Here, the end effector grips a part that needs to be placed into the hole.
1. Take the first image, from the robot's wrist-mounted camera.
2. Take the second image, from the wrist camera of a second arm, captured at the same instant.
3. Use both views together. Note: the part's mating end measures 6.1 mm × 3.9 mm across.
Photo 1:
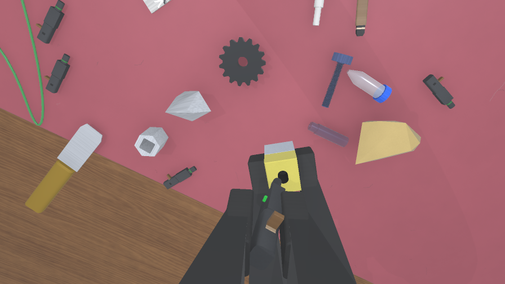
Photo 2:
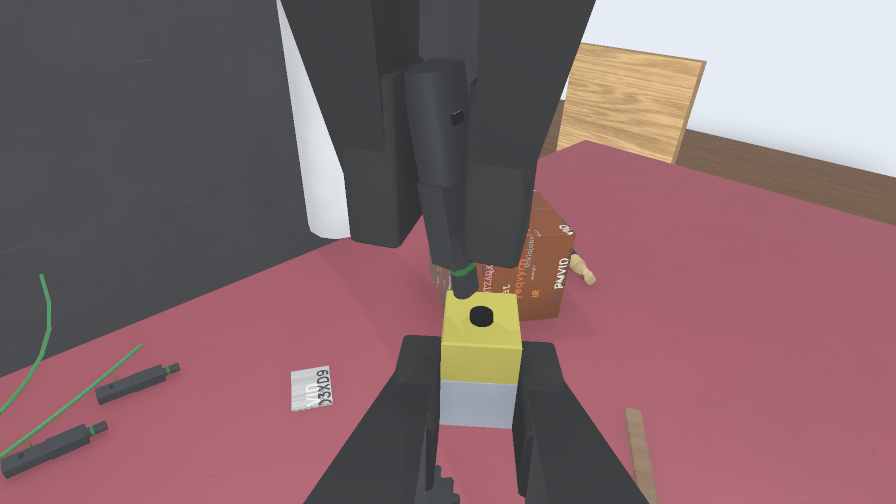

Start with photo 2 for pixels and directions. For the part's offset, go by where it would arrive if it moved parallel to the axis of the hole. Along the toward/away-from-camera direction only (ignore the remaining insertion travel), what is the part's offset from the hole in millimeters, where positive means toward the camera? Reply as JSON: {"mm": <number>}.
{"mm": -0.6}
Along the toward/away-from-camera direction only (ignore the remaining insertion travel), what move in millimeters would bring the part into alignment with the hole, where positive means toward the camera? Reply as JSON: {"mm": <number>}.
{"mm": 0.6}
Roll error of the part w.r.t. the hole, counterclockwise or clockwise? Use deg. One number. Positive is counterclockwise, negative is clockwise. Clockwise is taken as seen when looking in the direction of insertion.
-37
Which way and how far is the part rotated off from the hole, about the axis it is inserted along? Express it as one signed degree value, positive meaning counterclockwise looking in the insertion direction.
-37°
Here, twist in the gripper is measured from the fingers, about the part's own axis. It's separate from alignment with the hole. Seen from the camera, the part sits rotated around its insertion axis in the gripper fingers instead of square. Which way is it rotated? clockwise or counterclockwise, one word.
clockwise
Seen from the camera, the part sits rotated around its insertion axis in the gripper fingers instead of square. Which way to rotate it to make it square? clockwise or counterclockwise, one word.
counterclockwise
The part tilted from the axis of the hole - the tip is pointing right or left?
Right
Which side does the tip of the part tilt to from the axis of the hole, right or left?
Right
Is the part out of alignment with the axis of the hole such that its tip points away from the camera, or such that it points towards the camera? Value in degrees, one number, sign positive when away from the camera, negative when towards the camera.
+2
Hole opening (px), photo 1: x=283, y=177
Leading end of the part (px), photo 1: x=276, y=182
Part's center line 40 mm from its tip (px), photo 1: x=262, y=247
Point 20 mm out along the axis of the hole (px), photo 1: x=285, y=200
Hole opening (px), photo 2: x=481, y=316
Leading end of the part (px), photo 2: x=466, y=291
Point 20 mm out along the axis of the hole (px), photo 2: x=487, y=232
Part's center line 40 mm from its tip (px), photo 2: x=436, y=93
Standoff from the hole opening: 5.8 mm
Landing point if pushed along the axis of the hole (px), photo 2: x=465, y=313
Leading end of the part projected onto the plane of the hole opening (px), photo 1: x=276, y=176
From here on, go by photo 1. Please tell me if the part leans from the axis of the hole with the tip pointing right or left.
Right
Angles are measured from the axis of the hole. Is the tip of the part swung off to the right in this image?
Yes.
